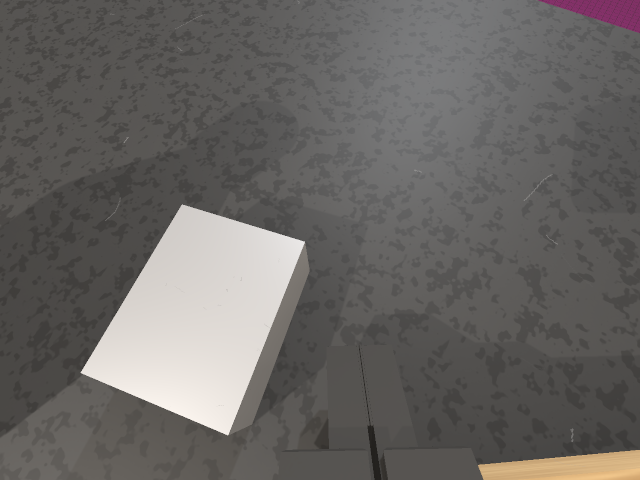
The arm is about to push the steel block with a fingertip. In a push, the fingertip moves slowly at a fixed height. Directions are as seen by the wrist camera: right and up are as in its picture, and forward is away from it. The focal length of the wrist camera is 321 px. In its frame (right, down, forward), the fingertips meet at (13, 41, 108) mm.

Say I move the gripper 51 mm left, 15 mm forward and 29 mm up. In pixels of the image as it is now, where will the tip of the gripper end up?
(219, 272)

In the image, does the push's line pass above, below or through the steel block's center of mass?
Above it

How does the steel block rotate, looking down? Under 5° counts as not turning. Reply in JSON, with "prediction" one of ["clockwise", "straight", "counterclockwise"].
{"prediction": "counterclockwise"}

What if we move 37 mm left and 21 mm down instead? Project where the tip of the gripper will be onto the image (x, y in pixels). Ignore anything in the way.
(246, 425)

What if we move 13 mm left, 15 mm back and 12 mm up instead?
(318, 338)
